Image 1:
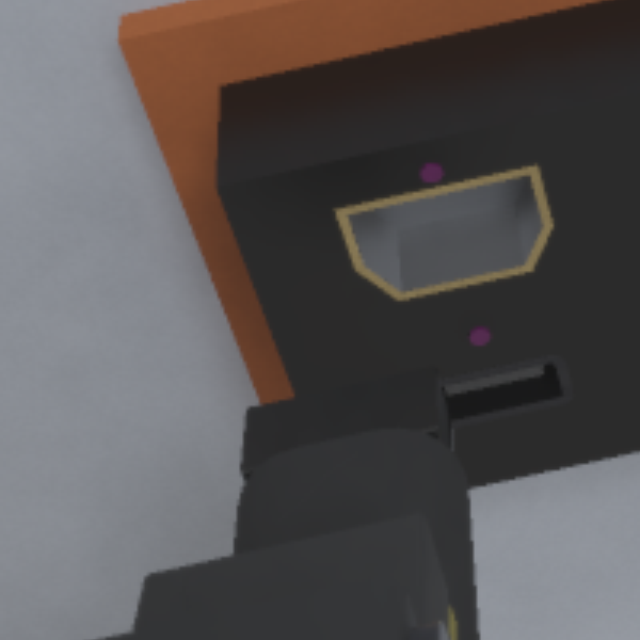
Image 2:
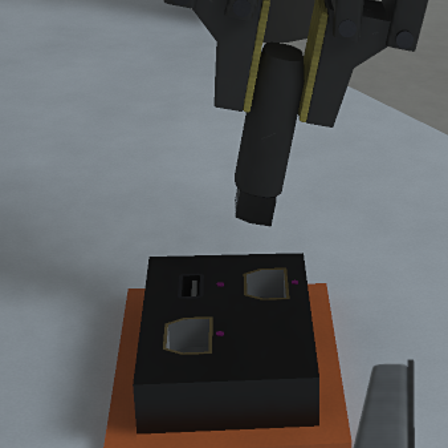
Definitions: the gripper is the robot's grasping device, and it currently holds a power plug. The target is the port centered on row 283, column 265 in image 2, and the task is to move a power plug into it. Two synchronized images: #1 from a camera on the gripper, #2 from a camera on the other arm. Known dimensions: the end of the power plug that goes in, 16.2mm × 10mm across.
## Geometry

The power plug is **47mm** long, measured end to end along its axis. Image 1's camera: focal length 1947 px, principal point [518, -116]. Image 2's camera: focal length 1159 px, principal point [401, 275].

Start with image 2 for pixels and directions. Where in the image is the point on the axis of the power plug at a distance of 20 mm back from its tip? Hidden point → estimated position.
[265, 146]
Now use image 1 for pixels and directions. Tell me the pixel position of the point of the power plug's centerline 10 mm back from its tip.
[354, 511]
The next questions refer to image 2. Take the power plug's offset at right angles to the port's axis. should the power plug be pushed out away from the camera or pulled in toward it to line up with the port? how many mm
pulled in toward the camera, 10 mm
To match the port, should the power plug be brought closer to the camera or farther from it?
Closer
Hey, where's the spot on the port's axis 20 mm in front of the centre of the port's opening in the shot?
[264, 219]
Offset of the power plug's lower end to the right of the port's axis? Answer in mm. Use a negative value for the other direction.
-3
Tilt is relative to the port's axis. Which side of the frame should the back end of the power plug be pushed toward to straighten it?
Left
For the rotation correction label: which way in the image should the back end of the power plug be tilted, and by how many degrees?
Left, 11.1°
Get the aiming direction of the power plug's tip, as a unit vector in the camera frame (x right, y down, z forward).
[-0.23, 0.87, 0.44]
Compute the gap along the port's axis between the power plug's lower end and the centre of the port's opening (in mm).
18
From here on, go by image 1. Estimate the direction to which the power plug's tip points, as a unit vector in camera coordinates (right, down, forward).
[-0.07, -0.36, 0.93]
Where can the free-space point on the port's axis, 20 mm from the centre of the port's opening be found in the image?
[468, 403]
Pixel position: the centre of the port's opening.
[451, 237]
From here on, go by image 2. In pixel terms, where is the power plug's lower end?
[252, 211]
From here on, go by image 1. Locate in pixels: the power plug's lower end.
[355, 433]
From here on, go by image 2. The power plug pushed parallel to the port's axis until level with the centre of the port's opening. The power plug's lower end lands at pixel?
[253, 267]
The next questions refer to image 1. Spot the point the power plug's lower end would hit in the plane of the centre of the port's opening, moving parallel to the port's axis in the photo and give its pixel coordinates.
[349, 286]
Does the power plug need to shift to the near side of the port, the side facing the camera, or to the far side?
near
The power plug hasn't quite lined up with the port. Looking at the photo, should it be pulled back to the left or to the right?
It should be pulled back to the right.
